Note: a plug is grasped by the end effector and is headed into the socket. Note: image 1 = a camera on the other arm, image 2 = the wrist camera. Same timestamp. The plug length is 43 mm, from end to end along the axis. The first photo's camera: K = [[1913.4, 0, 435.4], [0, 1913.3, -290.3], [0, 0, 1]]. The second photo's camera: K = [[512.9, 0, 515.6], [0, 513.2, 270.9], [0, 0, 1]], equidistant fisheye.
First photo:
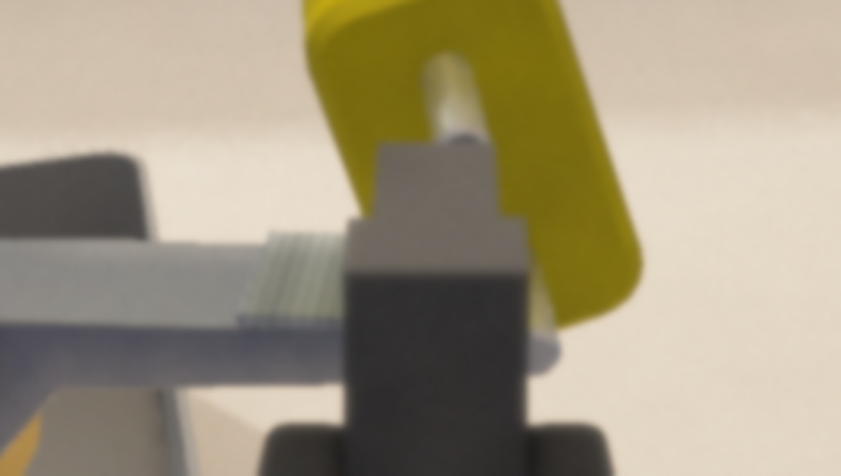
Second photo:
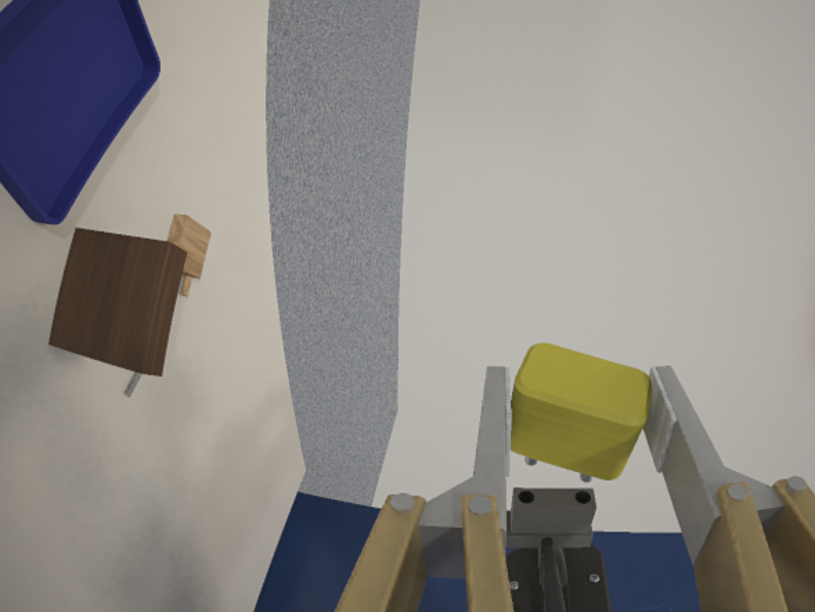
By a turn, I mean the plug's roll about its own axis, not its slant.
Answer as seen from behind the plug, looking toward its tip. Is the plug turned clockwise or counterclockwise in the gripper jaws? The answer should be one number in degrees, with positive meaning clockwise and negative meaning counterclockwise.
19
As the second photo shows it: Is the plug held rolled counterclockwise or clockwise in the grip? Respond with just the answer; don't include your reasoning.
Clockwise
